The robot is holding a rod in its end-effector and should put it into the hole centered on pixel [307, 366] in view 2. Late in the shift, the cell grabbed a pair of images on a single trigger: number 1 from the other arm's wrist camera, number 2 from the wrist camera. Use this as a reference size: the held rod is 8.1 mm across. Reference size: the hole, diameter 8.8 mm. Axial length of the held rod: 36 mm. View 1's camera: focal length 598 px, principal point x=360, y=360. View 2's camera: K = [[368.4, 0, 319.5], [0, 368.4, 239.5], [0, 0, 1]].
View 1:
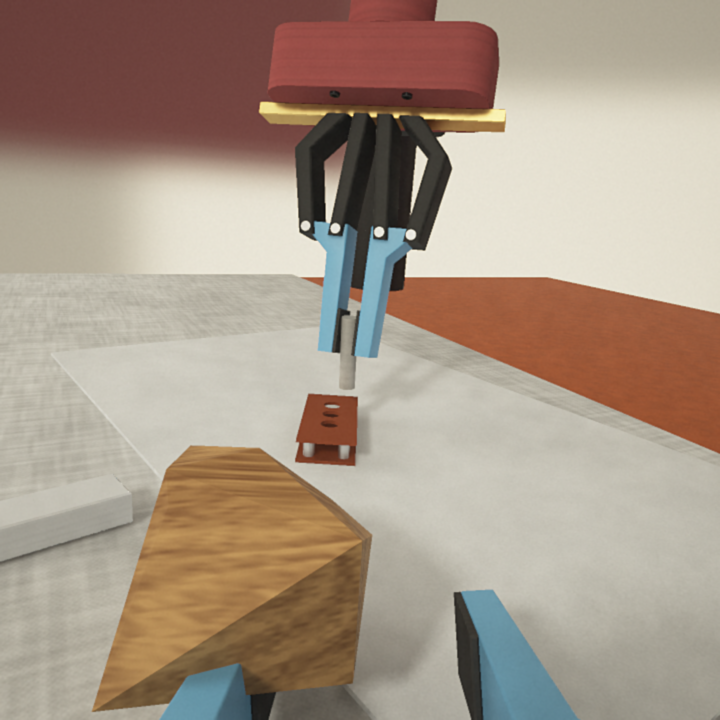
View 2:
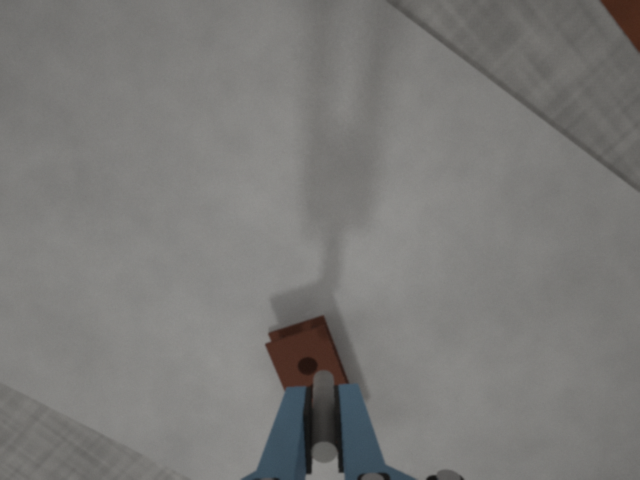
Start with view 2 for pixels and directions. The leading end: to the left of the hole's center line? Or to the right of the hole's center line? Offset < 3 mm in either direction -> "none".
Right

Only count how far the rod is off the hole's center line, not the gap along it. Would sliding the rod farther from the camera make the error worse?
No

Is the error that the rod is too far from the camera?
No
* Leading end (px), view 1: x=346, y=387
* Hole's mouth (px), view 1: x=332, y=404
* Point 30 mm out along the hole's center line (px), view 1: x=335, y=347
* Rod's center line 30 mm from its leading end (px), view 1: x=349, y=329
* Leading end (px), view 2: x=323, y=378
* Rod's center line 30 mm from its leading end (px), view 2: x=323, y=437
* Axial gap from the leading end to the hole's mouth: 10.2 mm
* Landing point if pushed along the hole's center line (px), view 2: x=323, y=364
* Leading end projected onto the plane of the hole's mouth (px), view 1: x=345, y=406

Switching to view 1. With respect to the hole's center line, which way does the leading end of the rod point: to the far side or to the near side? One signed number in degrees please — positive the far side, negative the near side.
2

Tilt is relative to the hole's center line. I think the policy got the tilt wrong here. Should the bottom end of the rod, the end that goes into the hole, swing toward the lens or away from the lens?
toward
